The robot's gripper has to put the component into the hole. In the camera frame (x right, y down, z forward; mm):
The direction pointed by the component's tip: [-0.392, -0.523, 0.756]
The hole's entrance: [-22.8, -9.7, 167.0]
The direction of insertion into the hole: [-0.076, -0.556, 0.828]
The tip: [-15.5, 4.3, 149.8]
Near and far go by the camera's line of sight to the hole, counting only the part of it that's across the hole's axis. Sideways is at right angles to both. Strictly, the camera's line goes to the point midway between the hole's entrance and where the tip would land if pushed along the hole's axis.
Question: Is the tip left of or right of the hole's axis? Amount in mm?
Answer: 5.8 mm right

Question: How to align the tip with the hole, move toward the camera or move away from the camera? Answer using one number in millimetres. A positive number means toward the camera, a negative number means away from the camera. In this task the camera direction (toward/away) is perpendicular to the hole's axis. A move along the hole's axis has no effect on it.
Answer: 1.5

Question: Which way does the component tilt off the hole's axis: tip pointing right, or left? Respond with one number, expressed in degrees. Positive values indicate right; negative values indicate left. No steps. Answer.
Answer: -19
